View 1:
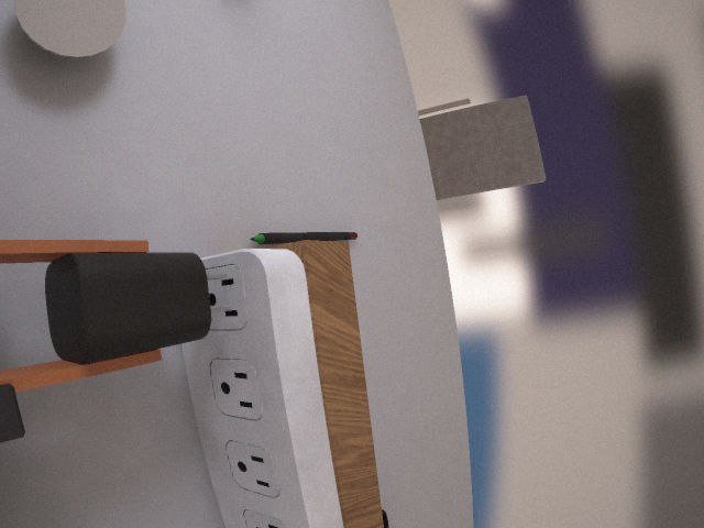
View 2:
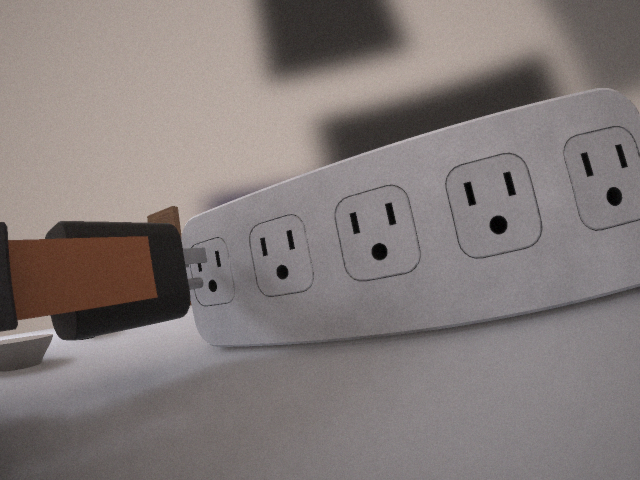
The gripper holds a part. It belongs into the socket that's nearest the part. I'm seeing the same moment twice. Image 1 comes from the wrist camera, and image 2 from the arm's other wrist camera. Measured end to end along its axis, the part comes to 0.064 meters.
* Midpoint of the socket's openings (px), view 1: (220, 298)
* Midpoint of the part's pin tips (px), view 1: (215, 293)
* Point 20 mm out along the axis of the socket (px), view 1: (183, 303)
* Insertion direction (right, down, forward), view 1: [0.46, -0.03, 0.89]
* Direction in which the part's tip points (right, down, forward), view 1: [0.46, -0.03, 0.89]
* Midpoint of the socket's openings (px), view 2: (210, 272)
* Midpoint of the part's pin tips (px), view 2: (198, 269)
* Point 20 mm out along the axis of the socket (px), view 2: (175, 277)
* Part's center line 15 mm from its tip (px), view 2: (171, 272)
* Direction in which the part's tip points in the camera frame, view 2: [0.47, -0.01, 0.88]
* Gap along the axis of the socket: 4.7 mm
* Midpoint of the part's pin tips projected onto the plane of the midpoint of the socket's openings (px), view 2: (206, 268)
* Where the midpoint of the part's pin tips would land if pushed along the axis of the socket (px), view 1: (224, 292)
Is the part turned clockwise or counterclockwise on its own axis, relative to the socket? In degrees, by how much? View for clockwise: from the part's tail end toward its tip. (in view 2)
0°
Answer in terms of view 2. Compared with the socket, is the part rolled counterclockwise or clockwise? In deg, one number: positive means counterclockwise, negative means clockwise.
0
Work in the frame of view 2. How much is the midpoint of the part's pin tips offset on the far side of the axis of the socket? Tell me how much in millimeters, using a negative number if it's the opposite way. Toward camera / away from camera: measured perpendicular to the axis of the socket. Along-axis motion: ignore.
2.6
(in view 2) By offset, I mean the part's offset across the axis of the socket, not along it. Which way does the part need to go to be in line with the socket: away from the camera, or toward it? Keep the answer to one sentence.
It needs to go toward the camera.
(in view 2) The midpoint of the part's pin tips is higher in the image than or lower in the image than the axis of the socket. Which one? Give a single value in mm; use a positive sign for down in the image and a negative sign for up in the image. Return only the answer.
-2.1
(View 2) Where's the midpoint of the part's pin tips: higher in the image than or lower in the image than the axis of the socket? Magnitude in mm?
2.1 mm higher
